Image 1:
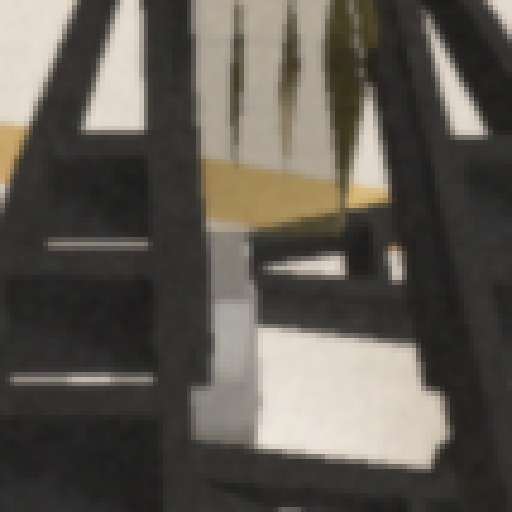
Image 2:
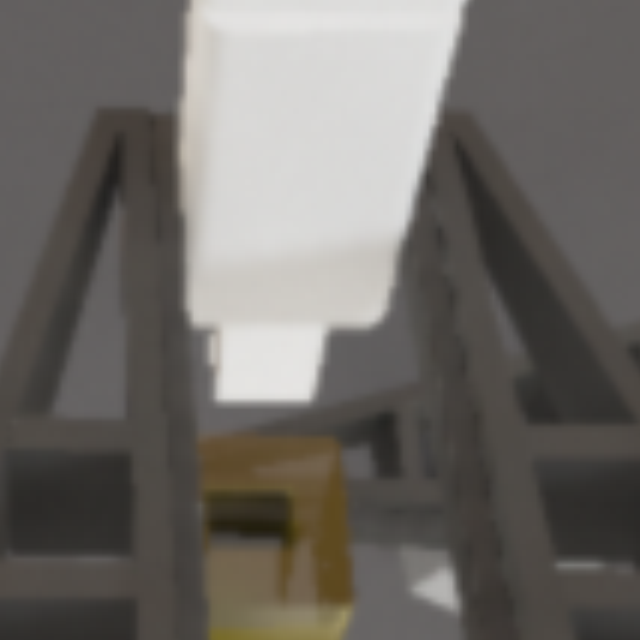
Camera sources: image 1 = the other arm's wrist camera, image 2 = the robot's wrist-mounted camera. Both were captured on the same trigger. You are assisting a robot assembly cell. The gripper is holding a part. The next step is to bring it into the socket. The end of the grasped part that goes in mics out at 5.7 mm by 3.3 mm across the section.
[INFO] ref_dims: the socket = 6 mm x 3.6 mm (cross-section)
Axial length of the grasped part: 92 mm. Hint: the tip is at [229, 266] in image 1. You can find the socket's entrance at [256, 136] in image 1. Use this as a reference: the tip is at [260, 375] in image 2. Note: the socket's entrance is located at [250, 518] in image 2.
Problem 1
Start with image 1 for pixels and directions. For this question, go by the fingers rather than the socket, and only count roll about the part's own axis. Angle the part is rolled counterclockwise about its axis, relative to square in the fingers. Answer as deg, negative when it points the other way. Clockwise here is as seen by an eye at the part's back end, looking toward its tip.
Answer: 0.8
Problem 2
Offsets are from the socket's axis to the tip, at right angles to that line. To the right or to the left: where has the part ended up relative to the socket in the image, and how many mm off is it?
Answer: To the left, 1.1 mm
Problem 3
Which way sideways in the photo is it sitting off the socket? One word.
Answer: left
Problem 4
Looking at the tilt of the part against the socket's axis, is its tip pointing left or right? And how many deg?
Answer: 0.0°
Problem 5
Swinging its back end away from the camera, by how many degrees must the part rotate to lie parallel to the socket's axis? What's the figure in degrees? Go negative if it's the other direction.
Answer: 0.0
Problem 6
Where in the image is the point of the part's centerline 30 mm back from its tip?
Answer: [216, 404]
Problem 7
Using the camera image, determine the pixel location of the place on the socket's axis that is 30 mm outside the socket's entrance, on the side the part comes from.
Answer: [237, 308]
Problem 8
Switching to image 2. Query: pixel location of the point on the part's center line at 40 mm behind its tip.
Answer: [312, 52]
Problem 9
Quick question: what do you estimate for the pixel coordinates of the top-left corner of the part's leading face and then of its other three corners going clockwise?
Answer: [212, 347], [304, 347], [310, 403], [216, 403]
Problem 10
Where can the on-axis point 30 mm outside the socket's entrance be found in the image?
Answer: [279, 349]
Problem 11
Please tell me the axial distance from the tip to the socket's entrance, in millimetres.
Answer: 23.5 mm
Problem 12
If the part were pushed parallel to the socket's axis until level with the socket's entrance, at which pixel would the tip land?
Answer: [240, 503]
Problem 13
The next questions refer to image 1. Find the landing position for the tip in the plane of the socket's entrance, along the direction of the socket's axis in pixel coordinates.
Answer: [242, 127]
